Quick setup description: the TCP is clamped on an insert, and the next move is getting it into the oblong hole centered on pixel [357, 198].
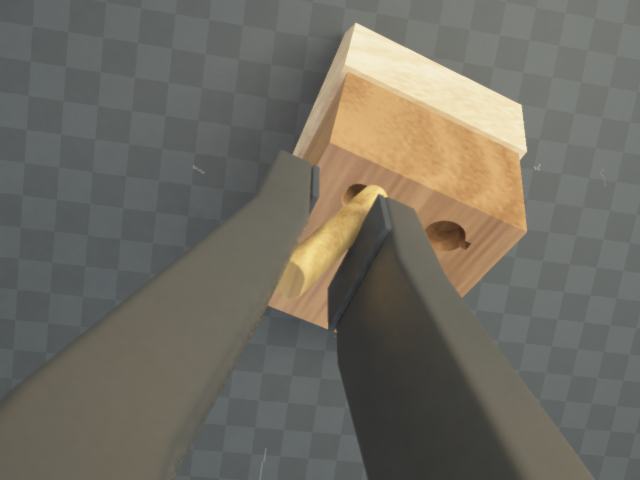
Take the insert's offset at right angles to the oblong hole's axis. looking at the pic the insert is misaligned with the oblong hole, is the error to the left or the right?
to the right
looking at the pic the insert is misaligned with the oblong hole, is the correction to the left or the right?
to the left
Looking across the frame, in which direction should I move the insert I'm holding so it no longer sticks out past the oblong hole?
To the left.
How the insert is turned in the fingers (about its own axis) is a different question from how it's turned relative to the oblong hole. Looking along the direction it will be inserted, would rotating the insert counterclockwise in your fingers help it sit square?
No
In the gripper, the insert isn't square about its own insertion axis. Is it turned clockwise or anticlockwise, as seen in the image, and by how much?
anticlockwise, 10°
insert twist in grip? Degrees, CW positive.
-10°
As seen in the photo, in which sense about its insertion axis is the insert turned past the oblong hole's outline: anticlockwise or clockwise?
anticlockwise
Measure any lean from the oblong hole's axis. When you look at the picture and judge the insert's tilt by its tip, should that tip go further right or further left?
The tip should go further left.
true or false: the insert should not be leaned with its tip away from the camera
true
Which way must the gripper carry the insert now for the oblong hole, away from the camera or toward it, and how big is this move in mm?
Away from the camera, 11 mm.
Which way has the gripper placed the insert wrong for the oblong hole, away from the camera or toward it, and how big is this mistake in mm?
Toward the camera, 11 mm.
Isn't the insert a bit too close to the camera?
Yes
